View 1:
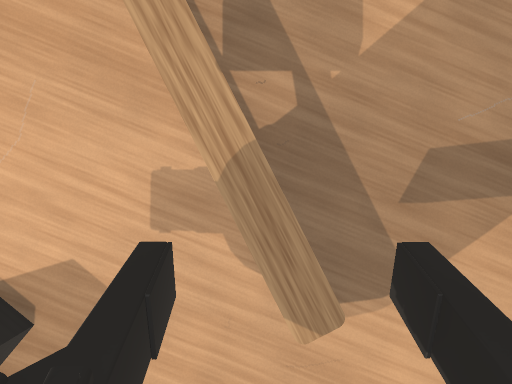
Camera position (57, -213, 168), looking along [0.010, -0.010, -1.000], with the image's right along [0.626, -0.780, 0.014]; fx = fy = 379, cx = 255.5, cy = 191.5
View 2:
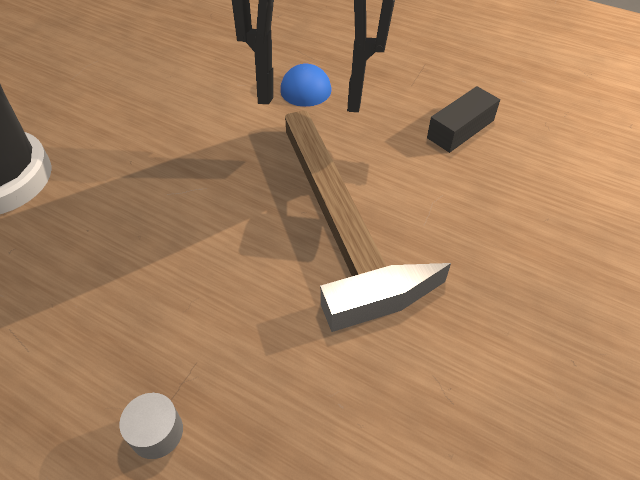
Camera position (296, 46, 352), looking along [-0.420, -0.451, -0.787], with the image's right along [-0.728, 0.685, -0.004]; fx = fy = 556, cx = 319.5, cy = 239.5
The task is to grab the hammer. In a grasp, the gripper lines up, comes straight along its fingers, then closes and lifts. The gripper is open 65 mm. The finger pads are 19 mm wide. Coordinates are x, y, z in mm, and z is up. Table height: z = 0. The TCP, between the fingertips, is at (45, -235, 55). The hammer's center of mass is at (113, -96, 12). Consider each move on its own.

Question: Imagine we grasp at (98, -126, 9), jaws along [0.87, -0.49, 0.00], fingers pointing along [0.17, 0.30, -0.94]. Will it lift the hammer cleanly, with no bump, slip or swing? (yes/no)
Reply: yes

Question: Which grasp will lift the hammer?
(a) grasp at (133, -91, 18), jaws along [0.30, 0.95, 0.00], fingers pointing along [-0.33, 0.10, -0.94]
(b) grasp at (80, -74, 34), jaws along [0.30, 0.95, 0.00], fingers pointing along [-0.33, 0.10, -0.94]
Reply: (a)

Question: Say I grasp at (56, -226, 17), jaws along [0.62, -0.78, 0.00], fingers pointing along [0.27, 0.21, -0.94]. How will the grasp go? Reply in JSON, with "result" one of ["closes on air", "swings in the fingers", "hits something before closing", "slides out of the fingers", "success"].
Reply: {"result": "slides out of the fingers"}
